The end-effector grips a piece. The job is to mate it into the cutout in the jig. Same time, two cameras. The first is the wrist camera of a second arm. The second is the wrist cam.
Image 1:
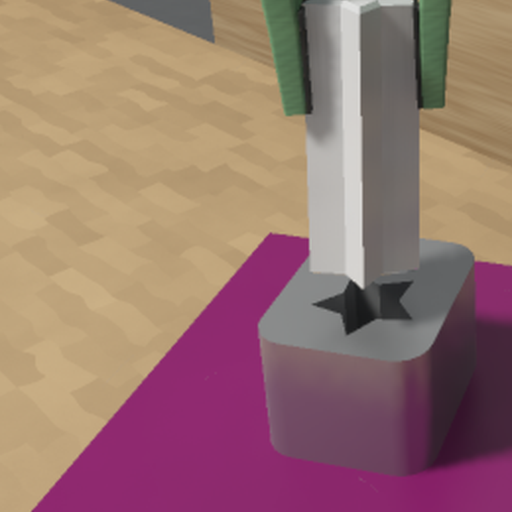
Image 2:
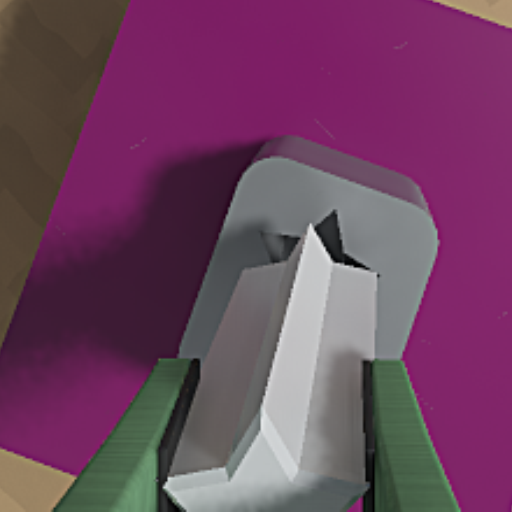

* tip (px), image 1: (365, 266)
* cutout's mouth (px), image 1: (367, 301)
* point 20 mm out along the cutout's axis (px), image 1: (363, 236)
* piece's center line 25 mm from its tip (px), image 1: (364, 176)
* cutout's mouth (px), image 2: (312, 273)
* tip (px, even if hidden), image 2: (310, 290)
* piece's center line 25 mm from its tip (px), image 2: (298, 347)
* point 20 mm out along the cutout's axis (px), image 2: (308, 303)
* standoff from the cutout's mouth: 11.0 mm
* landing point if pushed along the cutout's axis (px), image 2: (312, 274)
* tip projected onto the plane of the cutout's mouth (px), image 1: (368, 301)
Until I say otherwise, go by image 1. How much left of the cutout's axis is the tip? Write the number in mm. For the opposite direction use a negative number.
-0.1
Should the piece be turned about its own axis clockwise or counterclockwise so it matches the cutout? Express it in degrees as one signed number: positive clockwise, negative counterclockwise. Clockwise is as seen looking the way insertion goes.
19
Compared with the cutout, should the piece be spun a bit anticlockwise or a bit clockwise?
clockwise
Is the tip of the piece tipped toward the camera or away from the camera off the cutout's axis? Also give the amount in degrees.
6° toward
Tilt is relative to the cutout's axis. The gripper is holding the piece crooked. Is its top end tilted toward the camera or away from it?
away
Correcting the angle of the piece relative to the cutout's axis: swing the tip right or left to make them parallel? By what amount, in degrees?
3° right
